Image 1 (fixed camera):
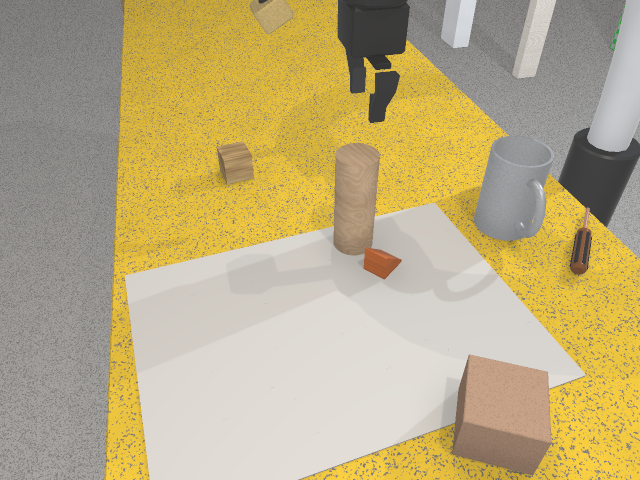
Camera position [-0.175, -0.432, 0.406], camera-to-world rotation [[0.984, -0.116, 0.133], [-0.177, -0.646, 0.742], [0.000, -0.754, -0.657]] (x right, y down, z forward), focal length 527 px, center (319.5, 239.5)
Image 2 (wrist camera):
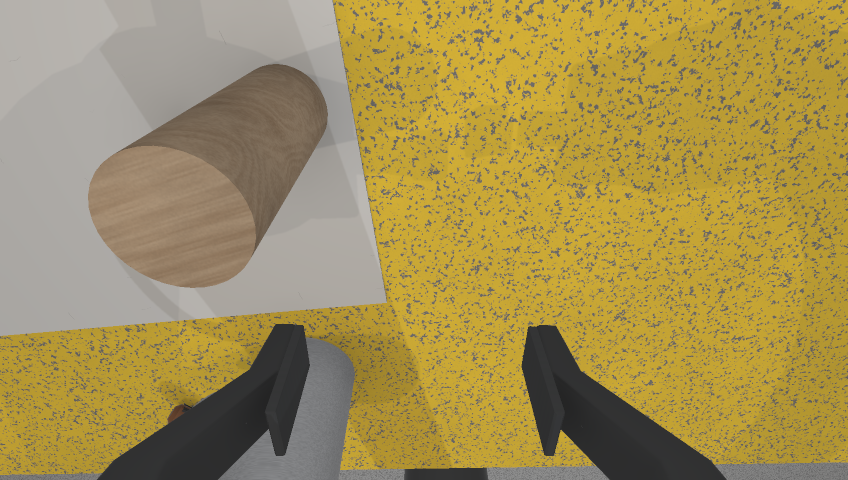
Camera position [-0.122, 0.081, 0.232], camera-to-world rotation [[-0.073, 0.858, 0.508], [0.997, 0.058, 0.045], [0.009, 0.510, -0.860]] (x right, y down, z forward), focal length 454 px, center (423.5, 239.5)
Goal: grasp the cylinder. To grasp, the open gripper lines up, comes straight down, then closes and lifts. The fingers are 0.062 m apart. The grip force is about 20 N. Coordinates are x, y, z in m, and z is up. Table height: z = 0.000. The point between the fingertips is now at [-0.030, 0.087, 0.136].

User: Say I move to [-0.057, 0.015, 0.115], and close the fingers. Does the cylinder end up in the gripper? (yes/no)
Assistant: yes

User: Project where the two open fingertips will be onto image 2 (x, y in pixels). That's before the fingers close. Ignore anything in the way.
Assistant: [66, 210] and [283, 212]
